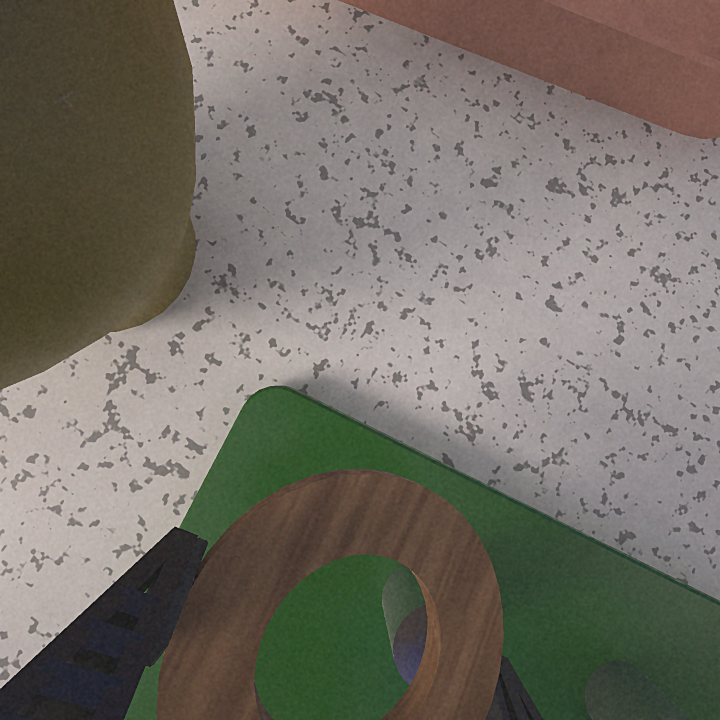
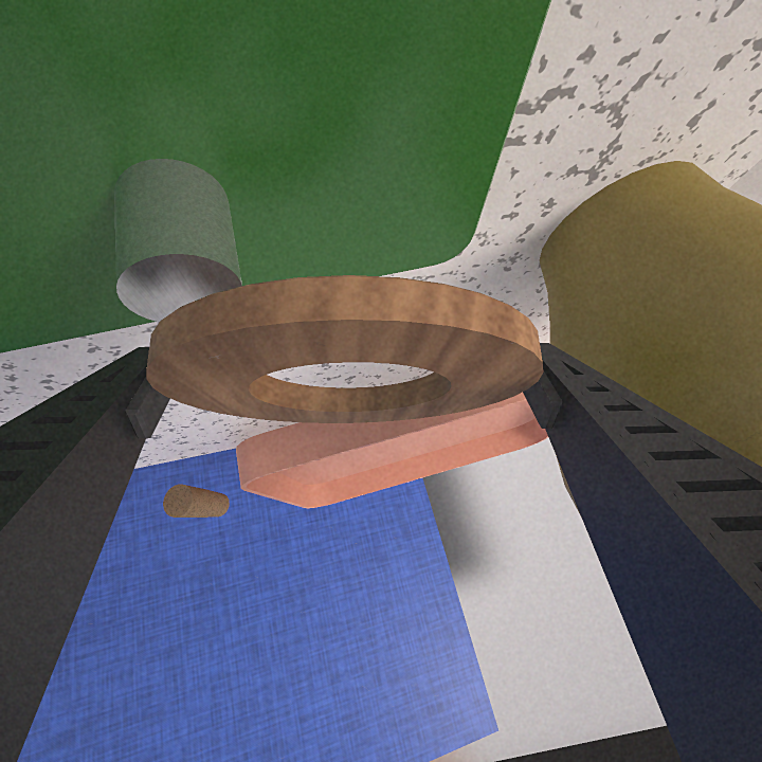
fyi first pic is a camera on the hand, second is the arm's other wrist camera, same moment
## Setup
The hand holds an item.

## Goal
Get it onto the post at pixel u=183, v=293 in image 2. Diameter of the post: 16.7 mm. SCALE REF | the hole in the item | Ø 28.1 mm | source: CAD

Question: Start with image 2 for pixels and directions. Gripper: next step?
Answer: Swing the item's rear end 12° to the right and 9° nearer to the camera, pivoting on its leading end. Move the item 21.6 mm to the left. Then push it straight on.
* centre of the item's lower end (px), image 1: [346, 638]
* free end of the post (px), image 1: [435, 647]
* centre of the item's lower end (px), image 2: [351, 363]
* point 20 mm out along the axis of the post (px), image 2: [196, 419]
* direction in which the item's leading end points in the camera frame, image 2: [-0.03, -0.96, 0.28]
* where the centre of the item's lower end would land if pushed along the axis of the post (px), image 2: [328, 276]
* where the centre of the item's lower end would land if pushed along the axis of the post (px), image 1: [343, 586]
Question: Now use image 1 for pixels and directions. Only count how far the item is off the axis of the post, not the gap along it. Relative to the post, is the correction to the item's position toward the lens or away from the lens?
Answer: Away from the lens
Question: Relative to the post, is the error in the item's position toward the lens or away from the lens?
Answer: Toward the lens
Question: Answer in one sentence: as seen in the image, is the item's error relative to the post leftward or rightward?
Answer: Its error is leftward.
